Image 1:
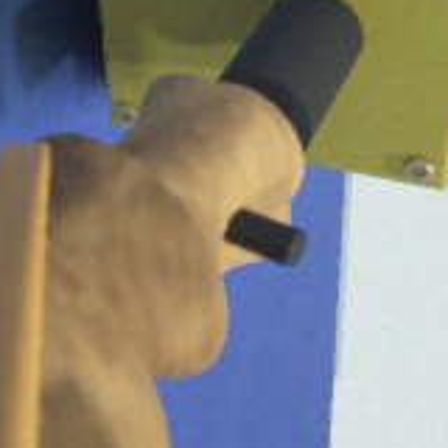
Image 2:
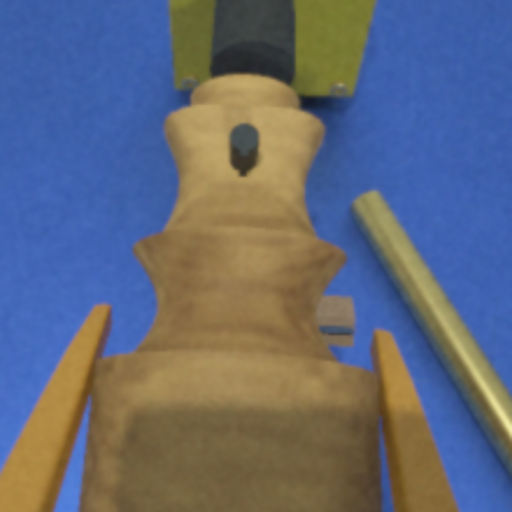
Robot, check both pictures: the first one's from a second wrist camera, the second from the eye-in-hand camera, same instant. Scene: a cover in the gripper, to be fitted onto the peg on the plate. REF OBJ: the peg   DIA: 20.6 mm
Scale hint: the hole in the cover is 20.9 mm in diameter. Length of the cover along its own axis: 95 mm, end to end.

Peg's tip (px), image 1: (255, 122)
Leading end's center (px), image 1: (240, 144)
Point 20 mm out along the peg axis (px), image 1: (216, 181)
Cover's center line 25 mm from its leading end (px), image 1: (157, 218)
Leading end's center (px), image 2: (244, 101)
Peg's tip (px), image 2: (252, 71)
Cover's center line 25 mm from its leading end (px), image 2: (240, 203)
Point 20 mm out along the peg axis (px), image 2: (250, 137)
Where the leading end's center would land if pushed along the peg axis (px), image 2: (246, 68)
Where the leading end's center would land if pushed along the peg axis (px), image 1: (259, 115)
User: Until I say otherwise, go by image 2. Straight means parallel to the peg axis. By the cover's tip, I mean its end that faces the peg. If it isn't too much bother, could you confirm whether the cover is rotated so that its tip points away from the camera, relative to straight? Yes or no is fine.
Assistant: No
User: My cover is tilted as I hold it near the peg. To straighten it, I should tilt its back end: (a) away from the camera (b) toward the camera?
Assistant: b
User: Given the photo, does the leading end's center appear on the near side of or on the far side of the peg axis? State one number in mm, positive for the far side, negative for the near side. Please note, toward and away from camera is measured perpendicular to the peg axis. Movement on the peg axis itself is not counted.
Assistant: -0.8
